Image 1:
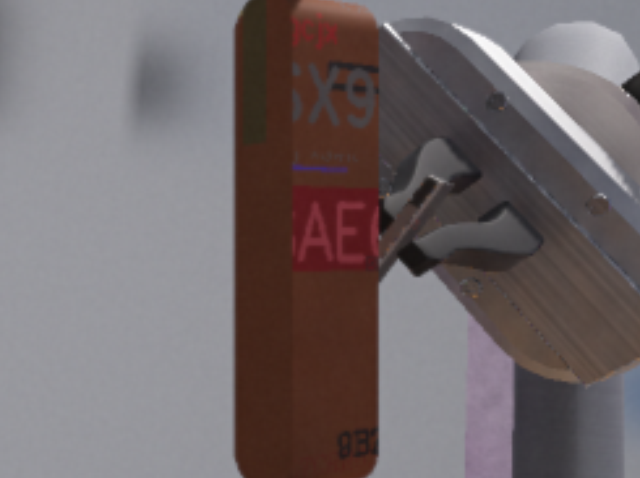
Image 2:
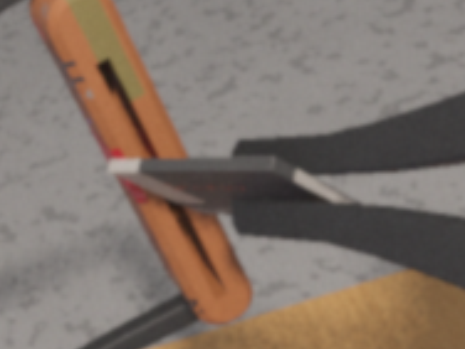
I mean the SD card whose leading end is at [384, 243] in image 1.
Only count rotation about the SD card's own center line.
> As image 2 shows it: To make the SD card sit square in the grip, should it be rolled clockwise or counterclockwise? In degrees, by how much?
Counterclockwise, 17°

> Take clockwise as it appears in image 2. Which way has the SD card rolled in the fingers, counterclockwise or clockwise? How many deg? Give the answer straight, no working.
Clockwise, 17°

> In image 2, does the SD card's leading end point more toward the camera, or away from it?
Away
